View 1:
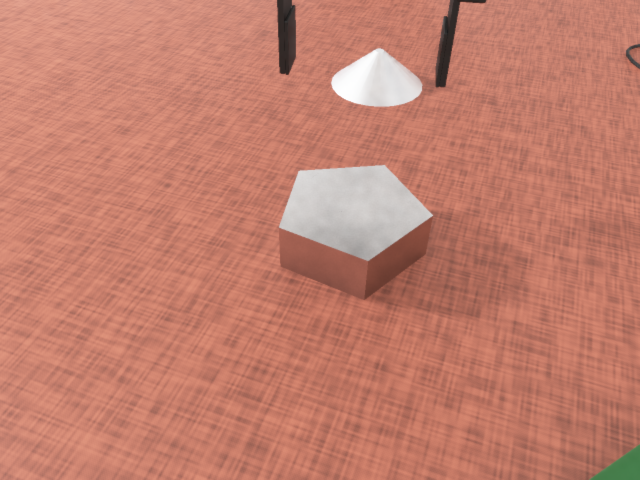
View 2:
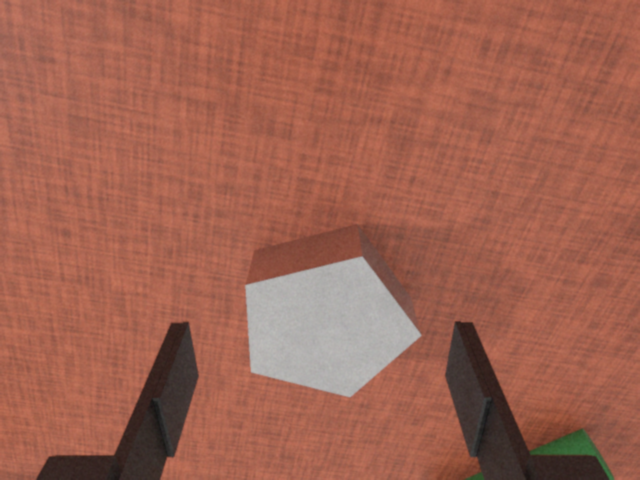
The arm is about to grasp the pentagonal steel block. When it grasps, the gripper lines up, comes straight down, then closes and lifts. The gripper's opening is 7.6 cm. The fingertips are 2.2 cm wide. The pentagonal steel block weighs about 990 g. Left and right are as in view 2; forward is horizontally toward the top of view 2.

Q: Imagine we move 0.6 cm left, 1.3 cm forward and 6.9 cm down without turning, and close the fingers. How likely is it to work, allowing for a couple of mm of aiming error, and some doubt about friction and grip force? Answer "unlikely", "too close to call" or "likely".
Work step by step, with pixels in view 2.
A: Open fingertips: (215, 209) and (399, 208)
Their height above the table: 1.6 cm
Way in: clear.
Between the pads: nothing. They close 0.5 cm to the side of it.
Answer: unlikely
